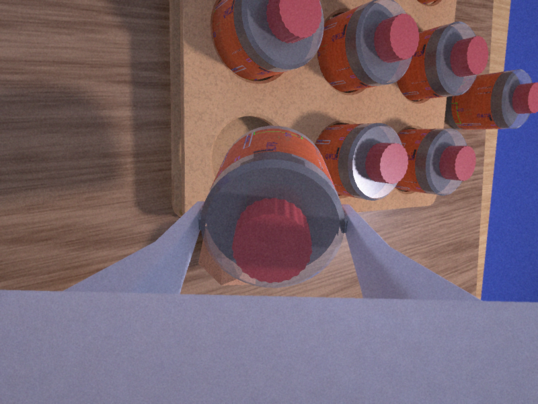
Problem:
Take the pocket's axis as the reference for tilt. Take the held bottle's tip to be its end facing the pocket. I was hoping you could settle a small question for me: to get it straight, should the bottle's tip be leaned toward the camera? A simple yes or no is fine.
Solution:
Yes
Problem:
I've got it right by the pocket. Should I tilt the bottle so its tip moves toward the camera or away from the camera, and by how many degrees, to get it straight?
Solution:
Tip toward the camera, 29°
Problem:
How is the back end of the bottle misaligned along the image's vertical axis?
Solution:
Tilted down
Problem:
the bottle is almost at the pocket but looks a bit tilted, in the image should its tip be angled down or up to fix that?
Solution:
its tip should be angled down.
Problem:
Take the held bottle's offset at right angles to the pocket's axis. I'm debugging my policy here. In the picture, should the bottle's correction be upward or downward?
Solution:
Upward
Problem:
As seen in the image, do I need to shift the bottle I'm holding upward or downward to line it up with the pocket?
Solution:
upward
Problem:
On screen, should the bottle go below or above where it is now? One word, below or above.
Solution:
above
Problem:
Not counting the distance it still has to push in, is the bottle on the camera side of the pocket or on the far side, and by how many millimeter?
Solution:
On the camera side, 14.4 mm.
